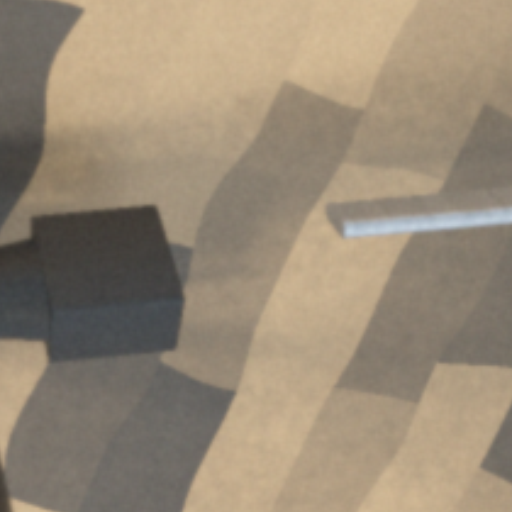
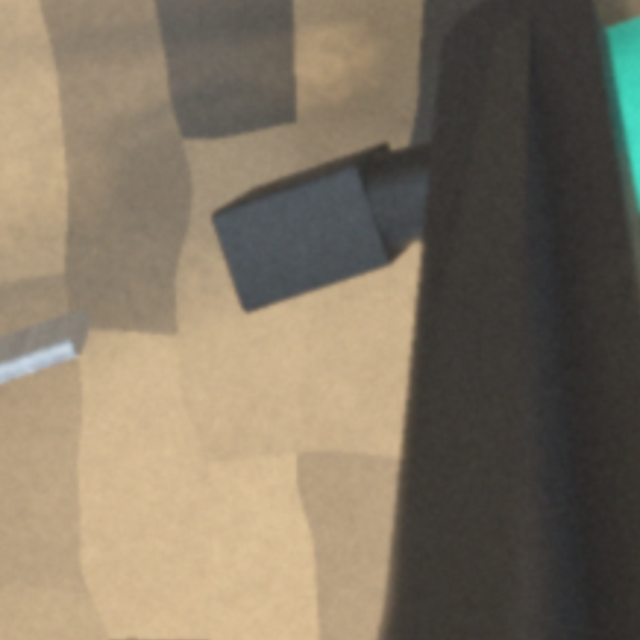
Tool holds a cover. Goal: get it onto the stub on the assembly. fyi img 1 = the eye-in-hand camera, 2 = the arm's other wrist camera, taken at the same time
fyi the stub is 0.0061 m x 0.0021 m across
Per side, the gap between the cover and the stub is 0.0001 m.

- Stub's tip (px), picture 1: (335, 220)
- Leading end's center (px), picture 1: (166, 276)
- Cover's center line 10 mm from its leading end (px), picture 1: (76, 285)
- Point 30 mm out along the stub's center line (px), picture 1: (64, 244)
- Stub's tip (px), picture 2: (81, 331)
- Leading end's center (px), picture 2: (248, 248)
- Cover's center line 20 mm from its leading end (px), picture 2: (450, 179)
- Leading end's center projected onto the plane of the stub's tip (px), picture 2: (57, 315)
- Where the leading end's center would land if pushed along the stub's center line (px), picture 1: (341, 260)

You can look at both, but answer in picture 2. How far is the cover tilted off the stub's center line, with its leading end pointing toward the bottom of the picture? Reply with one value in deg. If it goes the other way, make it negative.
0

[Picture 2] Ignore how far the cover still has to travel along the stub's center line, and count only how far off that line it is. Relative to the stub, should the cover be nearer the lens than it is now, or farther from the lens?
Farther

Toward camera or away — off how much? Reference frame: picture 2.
3.9 mm toward the camera.

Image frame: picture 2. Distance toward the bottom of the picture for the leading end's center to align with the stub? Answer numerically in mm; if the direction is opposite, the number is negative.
2.1

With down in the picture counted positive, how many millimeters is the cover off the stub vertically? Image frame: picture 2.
-2.1 mm

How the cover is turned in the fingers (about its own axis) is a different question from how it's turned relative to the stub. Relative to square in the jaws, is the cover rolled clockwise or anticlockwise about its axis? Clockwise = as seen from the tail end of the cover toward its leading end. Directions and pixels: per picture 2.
Clockwise

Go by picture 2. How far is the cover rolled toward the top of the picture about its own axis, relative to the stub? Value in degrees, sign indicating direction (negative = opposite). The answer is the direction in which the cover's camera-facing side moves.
23

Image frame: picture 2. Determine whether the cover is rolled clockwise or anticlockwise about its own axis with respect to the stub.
Clockwise
